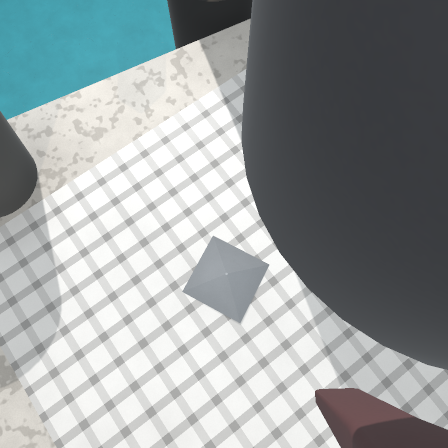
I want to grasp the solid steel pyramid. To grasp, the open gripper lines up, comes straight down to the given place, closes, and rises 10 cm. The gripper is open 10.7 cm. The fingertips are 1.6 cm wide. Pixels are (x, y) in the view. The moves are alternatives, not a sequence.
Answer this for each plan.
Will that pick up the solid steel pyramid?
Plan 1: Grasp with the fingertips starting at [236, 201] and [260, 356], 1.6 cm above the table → No.
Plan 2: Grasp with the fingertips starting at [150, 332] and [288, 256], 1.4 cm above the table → No.
